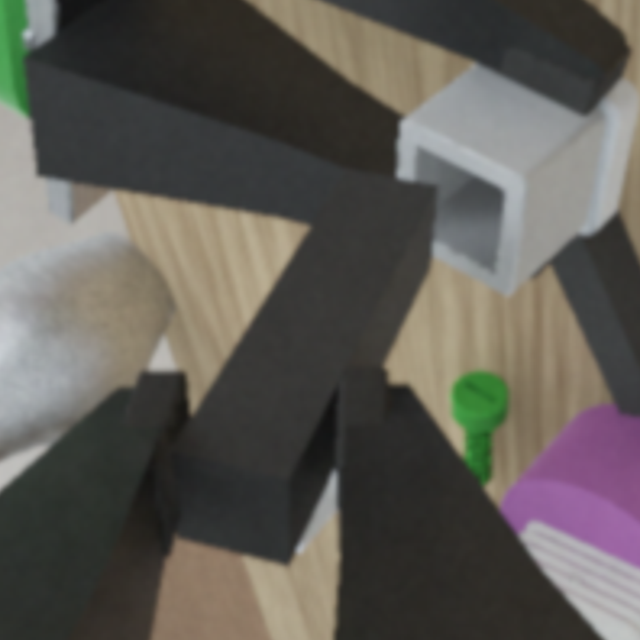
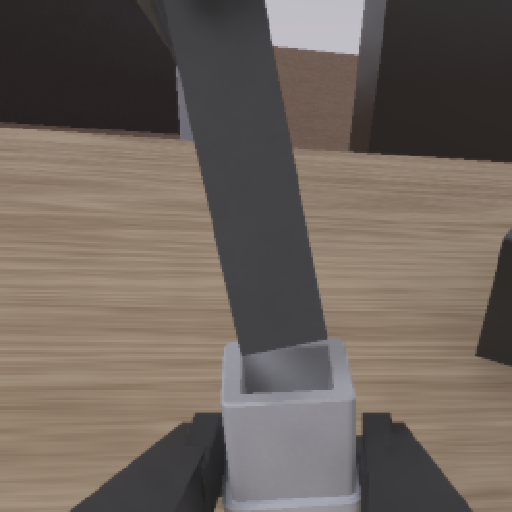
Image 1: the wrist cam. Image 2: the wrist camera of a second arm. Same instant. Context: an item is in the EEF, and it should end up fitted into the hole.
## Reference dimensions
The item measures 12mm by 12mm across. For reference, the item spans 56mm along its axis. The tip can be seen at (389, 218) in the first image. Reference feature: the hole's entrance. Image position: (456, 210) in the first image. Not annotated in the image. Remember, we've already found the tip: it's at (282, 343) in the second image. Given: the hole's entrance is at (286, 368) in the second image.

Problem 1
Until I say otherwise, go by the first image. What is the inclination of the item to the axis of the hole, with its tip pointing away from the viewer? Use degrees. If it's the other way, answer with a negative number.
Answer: 19

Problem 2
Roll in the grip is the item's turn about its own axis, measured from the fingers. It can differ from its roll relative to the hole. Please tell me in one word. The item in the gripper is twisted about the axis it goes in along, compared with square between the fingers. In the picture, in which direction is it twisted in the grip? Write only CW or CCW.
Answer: CW

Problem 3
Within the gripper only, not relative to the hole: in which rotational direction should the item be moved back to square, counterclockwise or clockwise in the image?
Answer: Counterclockwise

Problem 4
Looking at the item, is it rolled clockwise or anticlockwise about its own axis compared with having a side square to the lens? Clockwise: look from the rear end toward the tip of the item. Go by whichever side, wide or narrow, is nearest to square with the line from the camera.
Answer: anticlockwise

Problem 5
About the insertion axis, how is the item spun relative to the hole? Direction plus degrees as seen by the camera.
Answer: CCW 3°

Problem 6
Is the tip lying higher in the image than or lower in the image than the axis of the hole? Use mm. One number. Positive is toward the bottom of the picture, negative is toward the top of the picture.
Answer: -5

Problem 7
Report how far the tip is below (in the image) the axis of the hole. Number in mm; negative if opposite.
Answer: -5

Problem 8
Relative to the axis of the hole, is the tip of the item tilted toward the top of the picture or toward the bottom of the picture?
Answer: up

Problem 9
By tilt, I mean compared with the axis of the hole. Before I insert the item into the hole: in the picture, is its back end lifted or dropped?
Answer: Dropped

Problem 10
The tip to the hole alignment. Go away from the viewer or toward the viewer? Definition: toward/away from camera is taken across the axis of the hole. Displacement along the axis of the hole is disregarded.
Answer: toward

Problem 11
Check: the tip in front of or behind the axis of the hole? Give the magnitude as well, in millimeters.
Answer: behind, 3 mm
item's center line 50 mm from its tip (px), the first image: (252, 471)
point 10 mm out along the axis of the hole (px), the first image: (408, 251)
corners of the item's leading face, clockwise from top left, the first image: (345, 168), (438, 185), (431, 266), (343, 249)
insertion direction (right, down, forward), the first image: [0.63, -0.60, 0.49]
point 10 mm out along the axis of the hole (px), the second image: (283, 308)
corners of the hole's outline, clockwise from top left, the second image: (242, 349), (327, 345), (334, 388), (241, 393)
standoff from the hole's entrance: 7 mm
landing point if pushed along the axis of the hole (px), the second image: (284, 386)
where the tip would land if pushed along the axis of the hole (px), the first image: (423, 190)

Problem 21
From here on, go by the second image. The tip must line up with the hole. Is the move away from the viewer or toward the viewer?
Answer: away

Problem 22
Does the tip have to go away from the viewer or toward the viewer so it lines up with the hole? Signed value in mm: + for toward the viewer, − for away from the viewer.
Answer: -5

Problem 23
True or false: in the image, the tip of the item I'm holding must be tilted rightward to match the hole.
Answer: False

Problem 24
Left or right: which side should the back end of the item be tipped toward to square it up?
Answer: Right
